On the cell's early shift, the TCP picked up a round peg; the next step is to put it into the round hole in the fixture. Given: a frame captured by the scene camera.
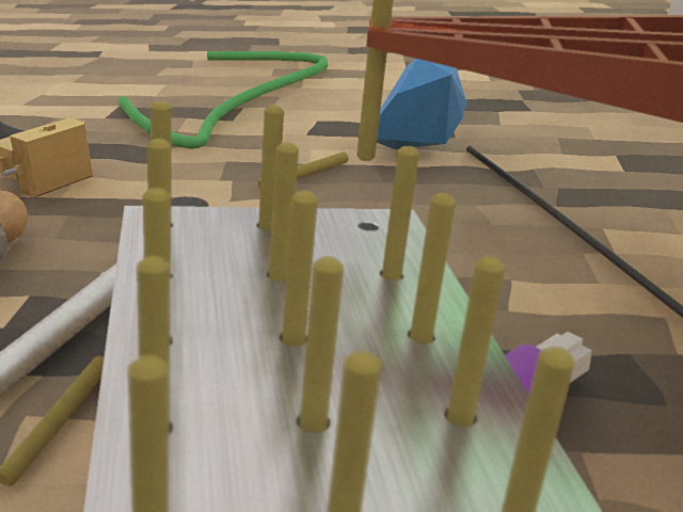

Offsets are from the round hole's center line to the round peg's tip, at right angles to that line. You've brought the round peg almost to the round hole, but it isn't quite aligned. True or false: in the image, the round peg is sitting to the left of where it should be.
True
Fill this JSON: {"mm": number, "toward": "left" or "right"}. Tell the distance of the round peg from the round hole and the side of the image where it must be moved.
{"mm": 3, "toward": "right"}
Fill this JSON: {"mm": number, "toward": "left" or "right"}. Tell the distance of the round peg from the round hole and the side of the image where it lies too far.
{"mm": 3, "toward": "left"}
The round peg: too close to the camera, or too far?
Too far
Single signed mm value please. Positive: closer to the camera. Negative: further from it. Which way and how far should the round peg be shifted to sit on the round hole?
4
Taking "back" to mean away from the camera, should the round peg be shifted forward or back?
forward
